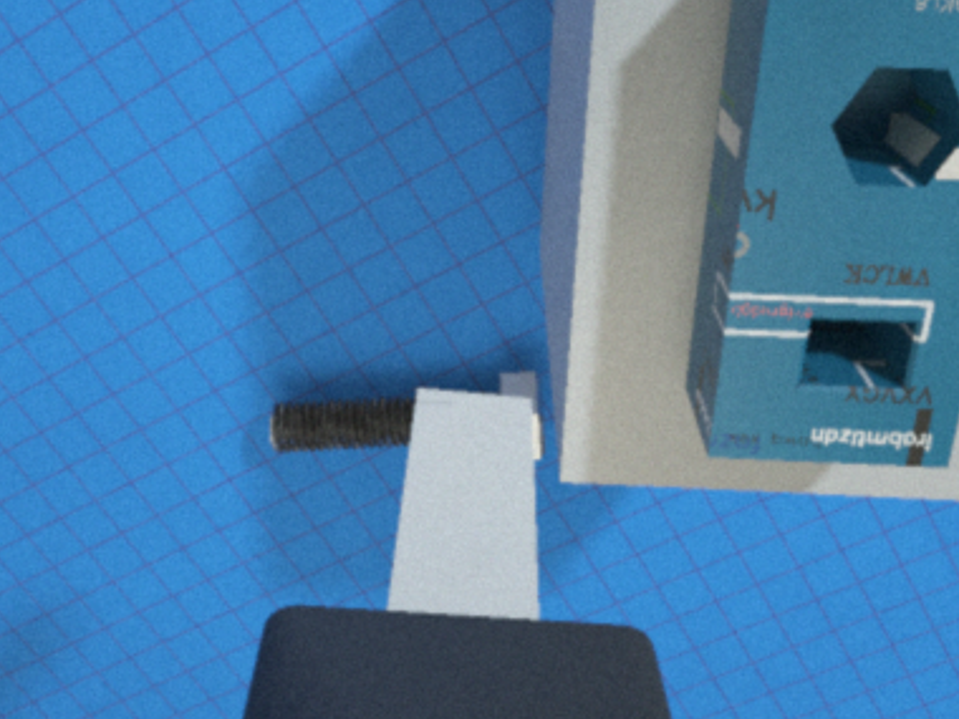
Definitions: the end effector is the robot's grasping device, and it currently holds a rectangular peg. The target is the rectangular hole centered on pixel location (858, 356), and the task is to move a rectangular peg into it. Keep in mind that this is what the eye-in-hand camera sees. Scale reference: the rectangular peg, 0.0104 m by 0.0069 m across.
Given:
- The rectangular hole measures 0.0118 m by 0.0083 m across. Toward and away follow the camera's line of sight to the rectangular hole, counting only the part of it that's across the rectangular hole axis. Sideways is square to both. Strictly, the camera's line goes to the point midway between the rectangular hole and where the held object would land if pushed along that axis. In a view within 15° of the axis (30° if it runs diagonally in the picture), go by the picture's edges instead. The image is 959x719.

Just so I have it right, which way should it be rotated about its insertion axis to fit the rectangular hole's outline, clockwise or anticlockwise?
Anticlockwise
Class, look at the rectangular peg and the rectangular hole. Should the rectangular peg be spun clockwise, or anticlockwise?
anticlockwise
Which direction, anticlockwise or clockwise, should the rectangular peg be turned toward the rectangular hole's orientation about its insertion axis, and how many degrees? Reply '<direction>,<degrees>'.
anticlockwise,3
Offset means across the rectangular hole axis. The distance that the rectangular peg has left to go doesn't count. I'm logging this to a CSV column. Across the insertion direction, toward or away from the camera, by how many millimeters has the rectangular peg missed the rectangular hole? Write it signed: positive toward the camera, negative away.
19
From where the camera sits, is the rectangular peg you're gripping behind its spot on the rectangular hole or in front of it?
In front
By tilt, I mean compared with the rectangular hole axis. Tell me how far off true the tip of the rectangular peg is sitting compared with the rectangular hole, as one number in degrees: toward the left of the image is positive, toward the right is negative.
-2°
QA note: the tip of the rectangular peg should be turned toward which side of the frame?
Left
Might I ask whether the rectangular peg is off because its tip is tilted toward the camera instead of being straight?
Yes
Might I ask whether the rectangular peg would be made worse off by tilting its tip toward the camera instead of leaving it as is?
Yes
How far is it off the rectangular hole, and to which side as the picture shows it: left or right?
39 mm to the left
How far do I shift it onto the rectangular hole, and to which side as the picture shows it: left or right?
39 mm to the right
